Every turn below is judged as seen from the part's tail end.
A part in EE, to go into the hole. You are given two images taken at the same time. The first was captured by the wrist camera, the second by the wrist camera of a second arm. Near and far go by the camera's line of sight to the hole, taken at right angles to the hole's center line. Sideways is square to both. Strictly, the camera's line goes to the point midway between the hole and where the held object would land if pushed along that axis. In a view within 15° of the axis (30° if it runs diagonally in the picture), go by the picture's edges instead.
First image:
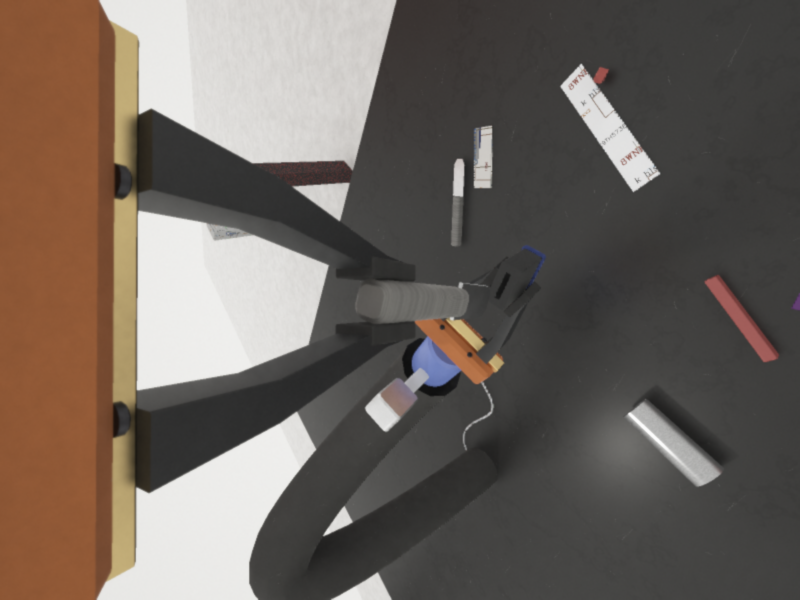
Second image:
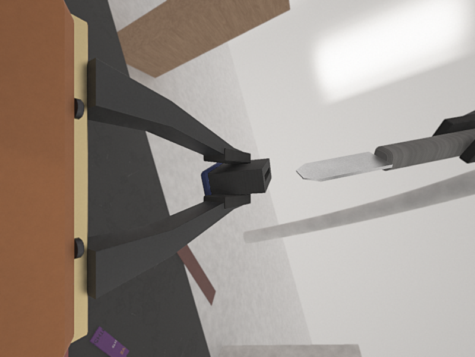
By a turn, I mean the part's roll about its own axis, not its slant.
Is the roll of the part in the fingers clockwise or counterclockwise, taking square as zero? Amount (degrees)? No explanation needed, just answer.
Clockwise, 16 degrees
